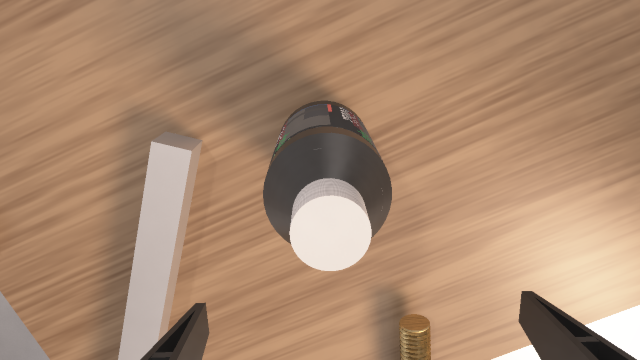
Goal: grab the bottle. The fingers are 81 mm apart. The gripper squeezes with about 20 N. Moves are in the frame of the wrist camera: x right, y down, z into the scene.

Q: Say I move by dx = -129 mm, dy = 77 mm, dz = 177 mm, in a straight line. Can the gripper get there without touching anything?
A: Yes.
